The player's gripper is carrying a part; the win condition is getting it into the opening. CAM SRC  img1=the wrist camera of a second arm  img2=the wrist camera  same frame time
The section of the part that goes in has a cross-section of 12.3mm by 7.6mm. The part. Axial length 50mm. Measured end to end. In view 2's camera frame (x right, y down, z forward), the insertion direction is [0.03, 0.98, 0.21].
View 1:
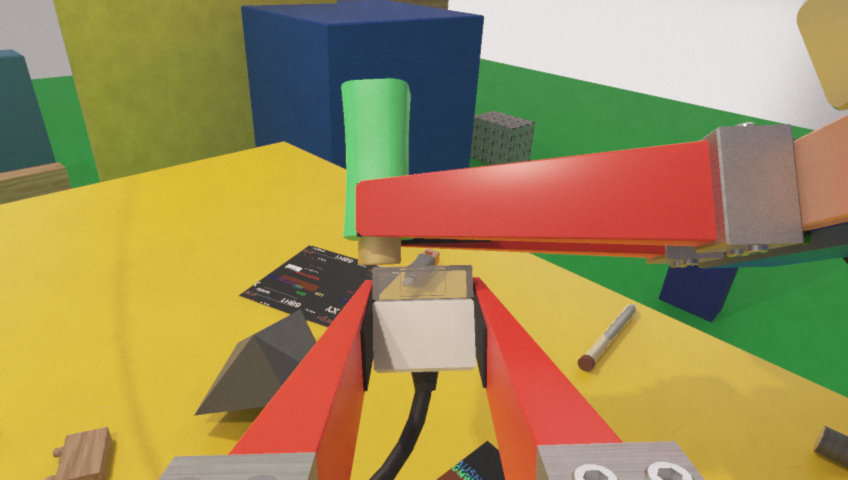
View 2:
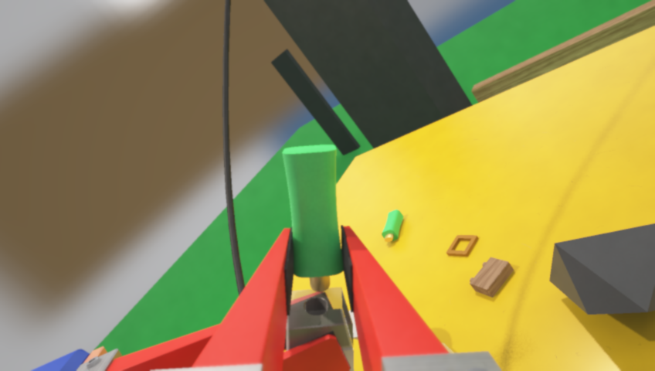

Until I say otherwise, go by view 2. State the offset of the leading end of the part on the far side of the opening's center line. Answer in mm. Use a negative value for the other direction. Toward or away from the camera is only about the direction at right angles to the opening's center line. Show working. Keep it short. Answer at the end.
View 2: tip at (320, 284), opening at (316, 305)
View 1: tip at (379, 264), opening at (422, 268)
Let g be the gap along the axis, d the offset away from view 2's camera, and s the offset to the right in view 2
s ≈ 1.8 mm
In view 2 it looks 7.4 mm out along the axis: 0.88 g + 0.47 d = 7.4
In view 1 it looks -12.1 mm across the axis (right is positive): -1.0 d + 0.06 s = -12.1
Solving: g = 1.9 mm, d = 12.2 mm
Final answer: 12.2
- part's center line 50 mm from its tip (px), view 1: (376, 93)
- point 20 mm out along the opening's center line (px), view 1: (420, 198)
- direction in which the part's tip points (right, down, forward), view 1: [0.02, 1.00, -0.08]
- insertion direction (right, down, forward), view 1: [0.03, 0.99, -0.12]
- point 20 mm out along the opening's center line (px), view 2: (313, 250)
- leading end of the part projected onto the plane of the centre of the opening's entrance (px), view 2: (320, 289)
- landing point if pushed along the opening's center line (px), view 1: (379, 270)
